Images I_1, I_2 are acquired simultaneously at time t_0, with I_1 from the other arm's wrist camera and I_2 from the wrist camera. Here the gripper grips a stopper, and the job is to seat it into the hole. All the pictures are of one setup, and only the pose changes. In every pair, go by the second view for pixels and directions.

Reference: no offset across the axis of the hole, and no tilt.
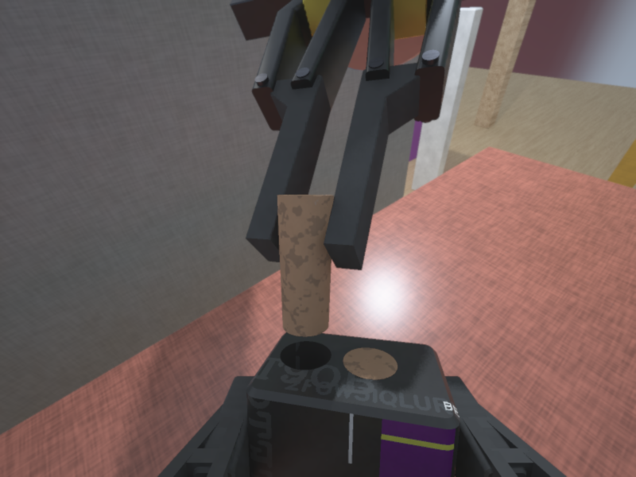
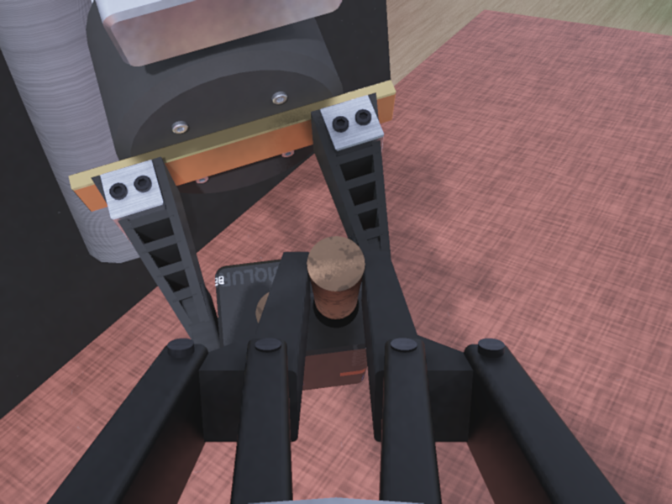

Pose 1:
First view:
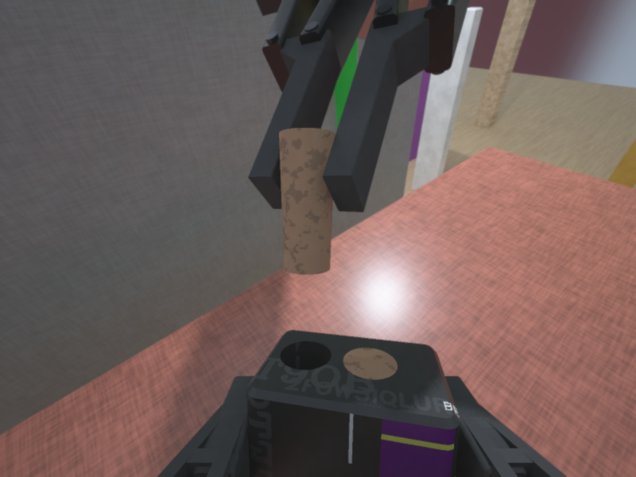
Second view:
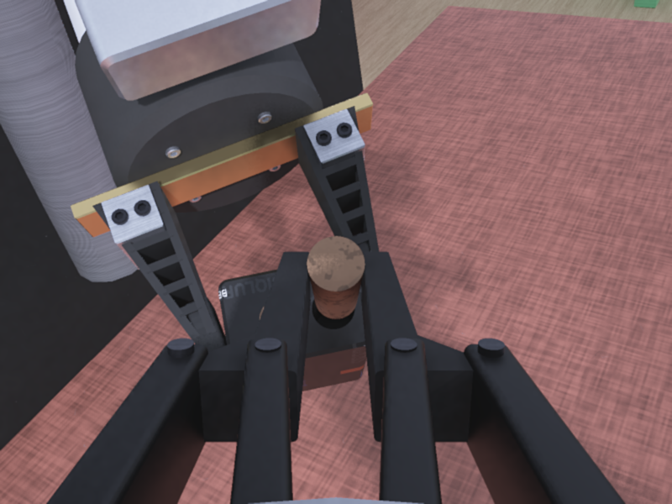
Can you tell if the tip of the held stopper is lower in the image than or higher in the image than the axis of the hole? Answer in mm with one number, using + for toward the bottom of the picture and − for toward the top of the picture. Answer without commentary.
+2.6
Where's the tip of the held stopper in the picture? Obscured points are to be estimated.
[336, 298]
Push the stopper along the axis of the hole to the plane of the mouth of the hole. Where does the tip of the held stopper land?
[336, 316]
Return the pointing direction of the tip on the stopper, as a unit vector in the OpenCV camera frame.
[0.00, 0.31, 0.95]

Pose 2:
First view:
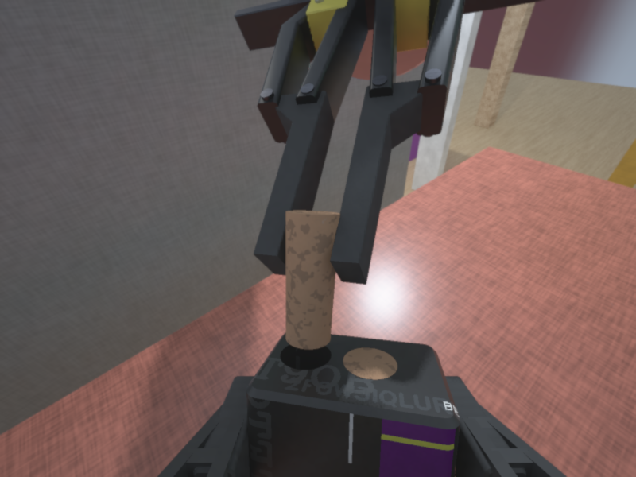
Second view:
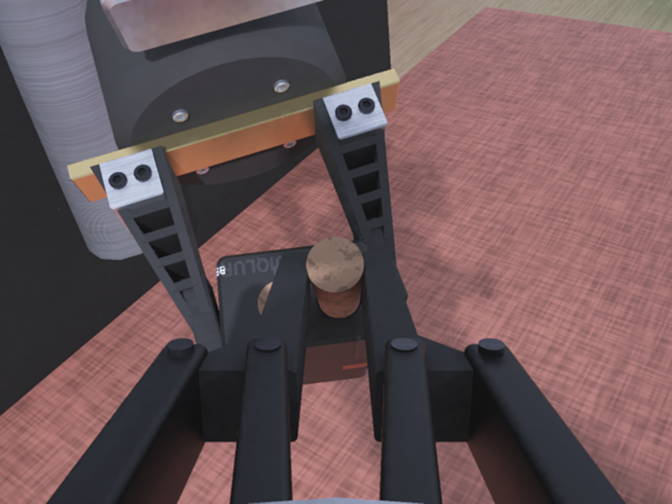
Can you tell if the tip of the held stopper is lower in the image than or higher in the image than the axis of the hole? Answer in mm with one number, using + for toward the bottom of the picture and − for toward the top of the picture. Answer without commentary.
+1.5
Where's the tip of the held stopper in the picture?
[339, 297]
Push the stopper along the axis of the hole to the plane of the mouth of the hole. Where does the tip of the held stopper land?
[339, 300]
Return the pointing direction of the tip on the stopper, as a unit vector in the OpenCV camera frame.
[0.03, 0.30, 0.95]

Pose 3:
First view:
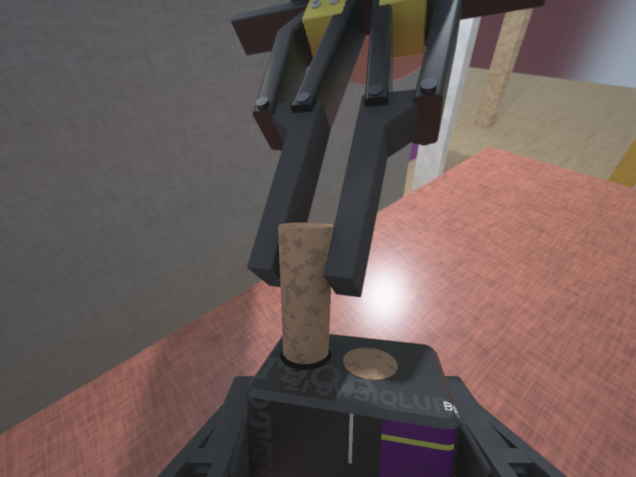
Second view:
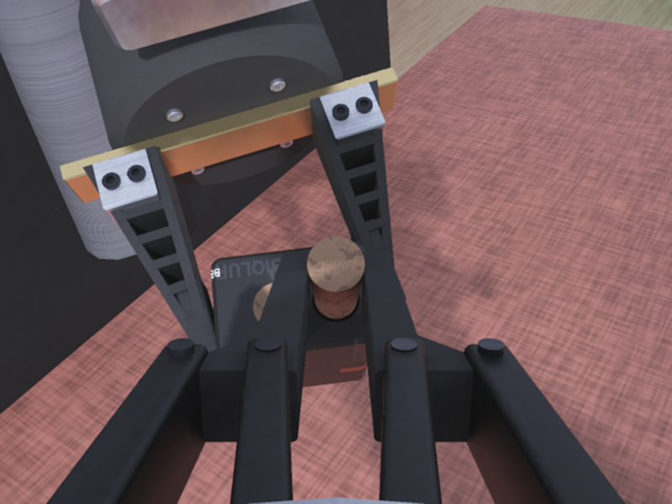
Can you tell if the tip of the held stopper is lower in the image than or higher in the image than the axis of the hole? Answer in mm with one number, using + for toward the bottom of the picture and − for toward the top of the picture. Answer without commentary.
+0.1
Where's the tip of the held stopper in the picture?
[336, 297]
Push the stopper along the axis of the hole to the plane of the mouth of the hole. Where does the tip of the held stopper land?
[336, 298]
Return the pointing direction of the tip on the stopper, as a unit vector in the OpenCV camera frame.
[0.00, 0.30, 0.95]

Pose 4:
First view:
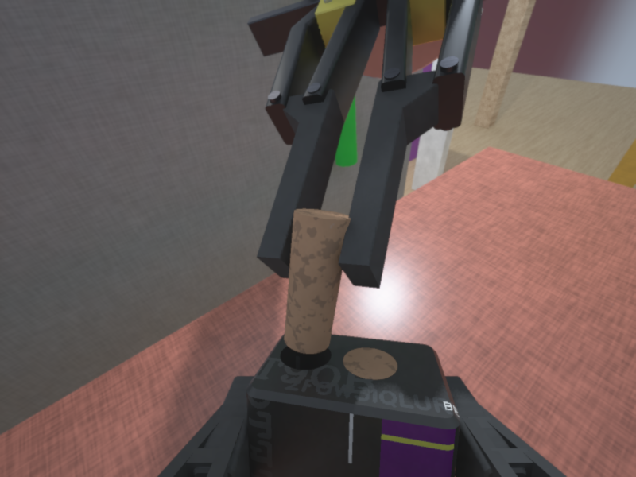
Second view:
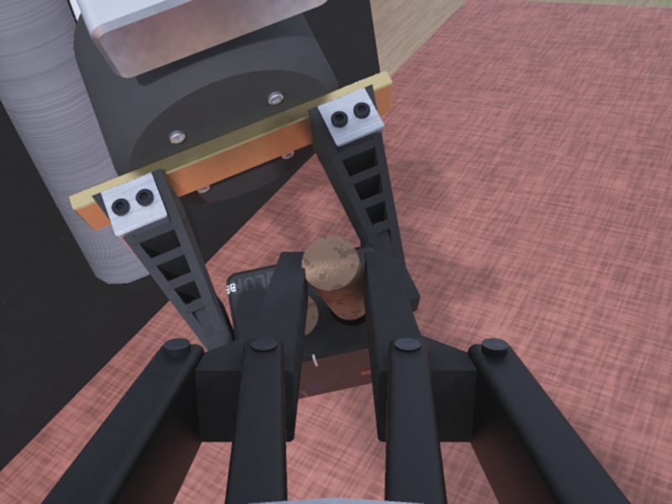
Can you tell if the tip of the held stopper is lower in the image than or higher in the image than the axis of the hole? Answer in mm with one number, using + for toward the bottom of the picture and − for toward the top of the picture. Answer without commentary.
0.0
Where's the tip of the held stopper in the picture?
[350, 299]
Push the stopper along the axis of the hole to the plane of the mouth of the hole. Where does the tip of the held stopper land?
[350, 302]
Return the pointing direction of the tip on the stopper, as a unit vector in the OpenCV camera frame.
[0.16, 0.32, 0.93]

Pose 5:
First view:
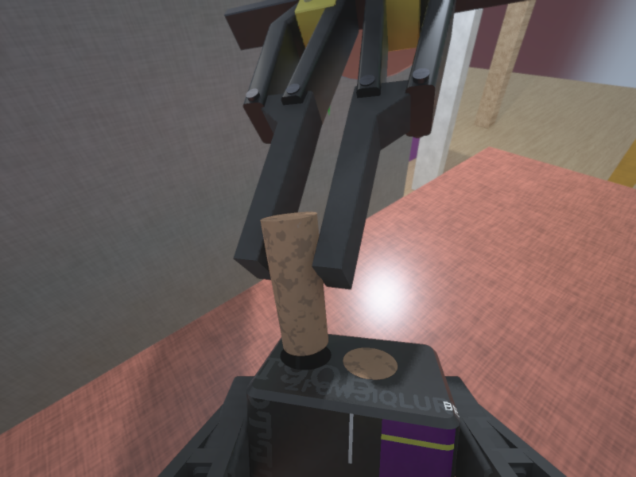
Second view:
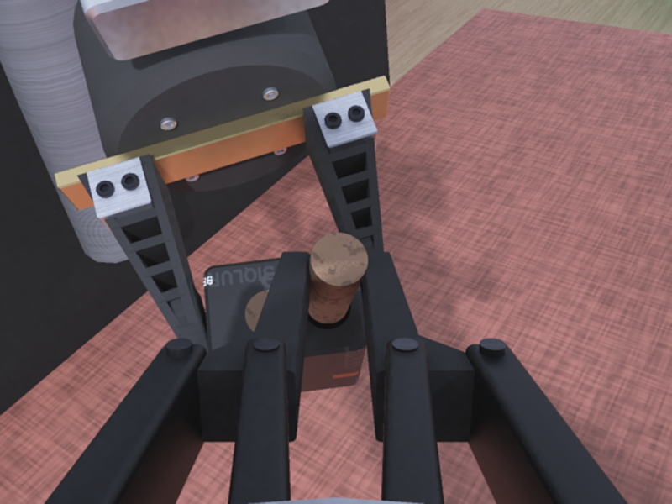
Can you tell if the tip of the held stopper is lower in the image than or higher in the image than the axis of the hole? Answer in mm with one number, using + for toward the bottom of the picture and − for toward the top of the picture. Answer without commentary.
0.0
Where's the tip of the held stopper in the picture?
[327, 303]
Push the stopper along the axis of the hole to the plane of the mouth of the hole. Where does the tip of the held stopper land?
[327, 306]
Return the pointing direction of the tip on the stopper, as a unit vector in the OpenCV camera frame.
[-0.10, 0.38, 0.92]
